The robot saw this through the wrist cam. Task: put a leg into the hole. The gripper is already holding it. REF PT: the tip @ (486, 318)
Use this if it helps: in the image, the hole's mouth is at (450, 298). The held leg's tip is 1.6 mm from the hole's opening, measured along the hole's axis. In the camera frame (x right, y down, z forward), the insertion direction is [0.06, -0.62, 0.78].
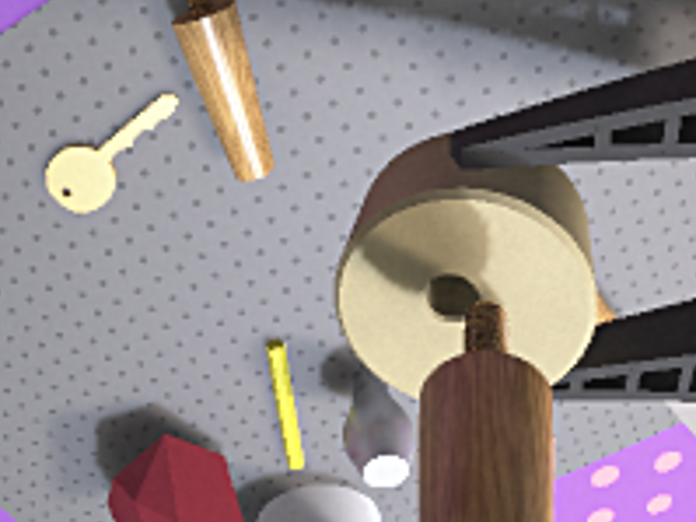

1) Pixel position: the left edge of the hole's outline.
(425, 295)

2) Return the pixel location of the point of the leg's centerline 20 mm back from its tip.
(486, 389)

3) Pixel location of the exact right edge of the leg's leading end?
(507, 320)

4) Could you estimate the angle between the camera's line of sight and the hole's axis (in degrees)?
34

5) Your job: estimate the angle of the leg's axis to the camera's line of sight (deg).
35

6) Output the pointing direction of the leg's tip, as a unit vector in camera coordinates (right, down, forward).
[0.00, -0.62, 0.78]

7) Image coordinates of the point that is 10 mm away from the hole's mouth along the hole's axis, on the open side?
(445, 331)

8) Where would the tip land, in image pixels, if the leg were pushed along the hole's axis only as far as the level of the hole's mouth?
(486, 313)

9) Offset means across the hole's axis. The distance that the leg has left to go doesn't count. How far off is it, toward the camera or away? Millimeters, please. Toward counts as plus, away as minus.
-2.2 mm

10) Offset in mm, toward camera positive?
-2.2 mm

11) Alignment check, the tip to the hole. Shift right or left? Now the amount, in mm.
6.8 mm left

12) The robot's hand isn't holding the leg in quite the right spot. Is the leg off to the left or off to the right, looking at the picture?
It's off to the right.

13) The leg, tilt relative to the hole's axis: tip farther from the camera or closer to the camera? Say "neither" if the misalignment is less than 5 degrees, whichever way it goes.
neither

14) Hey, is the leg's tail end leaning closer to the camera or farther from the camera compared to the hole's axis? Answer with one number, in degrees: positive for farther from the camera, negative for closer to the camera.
0
